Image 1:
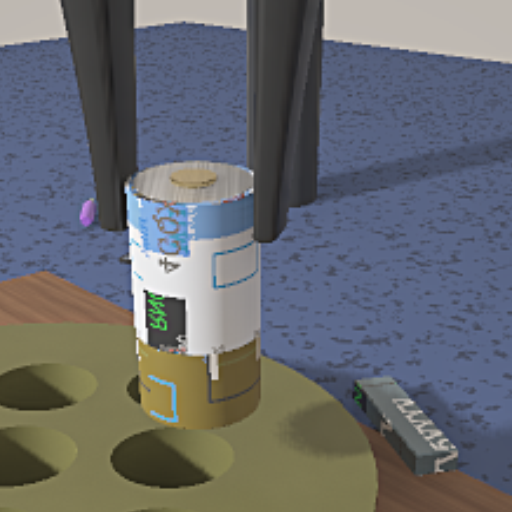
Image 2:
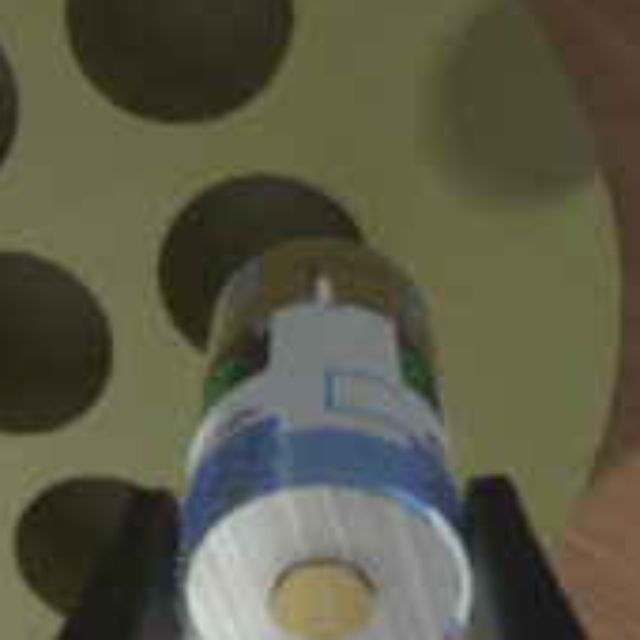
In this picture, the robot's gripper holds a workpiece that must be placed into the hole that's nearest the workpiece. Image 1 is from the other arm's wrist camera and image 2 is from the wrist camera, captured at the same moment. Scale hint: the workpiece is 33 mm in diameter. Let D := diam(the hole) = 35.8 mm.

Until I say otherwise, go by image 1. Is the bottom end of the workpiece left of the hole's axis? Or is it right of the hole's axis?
right
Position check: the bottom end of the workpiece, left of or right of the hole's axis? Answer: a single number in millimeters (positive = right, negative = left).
8.4
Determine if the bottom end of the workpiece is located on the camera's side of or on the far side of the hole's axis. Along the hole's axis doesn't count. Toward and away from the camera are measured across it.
camera's side
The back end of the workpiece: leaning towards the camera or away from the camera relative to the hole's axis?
towards
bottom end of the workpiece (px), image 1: [200, 399]
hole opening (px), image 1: [172, 456]
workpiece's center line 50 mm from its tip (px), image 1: [194, 224]
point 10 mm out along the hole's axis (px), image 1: [171, 425]
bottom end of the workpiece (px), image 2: [321, 336]
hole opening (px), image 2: [264, 276]
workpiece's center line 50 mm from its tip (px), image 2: [322, 537]
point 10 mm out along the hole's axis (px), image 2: [261, 299]
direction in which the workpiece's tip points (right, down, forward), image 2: [0.04, -0.60, 0.80]
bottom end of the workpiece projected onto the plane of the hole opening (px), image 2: [321, 286]
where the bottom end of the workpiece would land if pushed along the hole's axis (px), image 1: [201, 463]
